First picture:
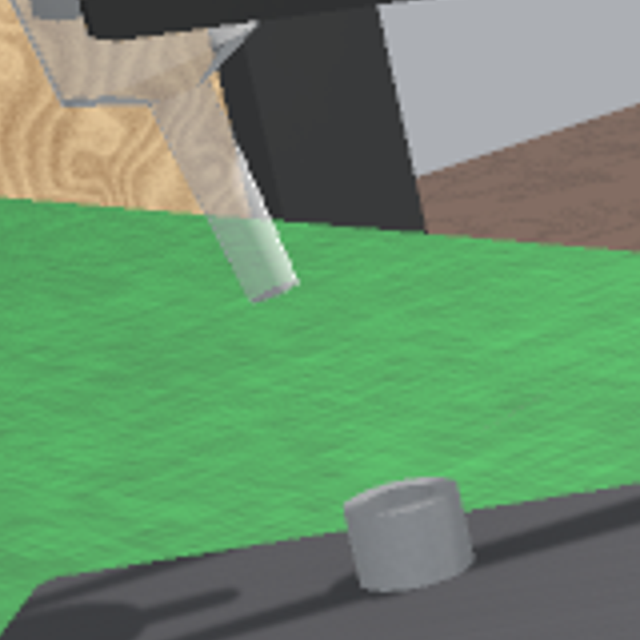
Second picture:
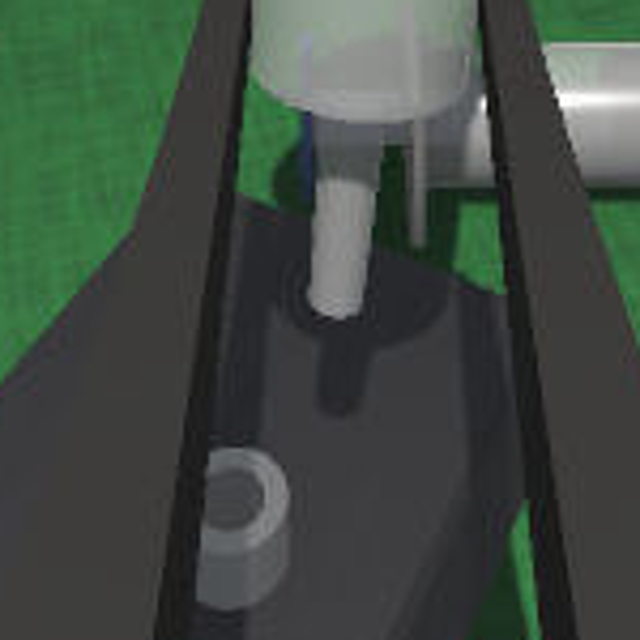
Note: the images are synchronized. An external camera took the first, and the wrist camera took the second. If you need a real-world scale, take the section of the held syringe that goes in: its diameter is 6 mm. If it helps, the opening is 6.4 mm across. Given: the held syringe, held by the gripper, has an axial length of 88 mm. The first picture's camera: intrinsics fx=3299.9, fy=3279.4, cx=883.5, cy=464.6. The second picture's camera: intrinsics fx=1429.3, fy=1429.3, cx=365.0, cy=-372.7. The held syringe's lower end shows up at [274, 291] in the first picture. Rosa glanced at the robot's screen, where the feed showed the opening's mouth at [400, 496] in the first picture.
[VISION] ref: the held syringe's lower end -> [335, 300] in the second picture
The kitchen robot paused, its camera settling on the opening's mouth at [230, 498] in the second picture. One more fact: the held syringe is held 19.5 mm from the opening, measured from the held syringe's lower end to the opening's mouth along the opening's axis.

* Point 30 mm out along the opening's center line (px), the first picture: [329, 181]
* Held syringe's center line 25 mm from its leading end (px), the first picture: [154, 43]
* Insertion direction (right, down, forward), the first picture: [0.17, 0.94, 0.29]
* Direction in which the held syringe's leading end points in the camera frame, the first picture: [0.38, 0.88, 0.28]
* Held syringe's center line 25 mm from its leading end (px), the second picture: [360, 45]
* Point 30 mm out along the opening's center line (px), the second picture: [218, 251]
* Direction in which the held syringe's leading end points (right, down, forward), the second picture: [-0.09, 0.98, 0.18]
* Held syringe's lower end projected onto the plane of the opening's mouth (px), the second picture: [337, 452]
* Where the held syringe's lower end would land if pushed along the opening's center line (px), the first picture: [320, 489]
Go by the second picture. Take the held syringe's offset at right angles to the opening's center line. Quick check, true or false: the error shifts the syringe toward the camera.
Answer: False
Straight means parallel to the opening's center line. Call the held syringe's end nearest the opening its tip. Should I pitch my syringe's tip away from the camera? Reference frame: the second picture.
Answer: Yes.
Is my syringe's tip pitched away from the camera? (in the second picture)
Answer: No.
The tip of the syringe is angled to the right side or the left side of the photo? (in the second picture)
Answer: It is angled to the left side.
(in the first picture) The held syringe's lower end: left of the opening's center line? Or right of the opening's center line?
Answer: Left
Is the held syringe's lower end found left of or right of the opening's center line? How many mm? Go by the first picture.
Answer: Left, 7 mm
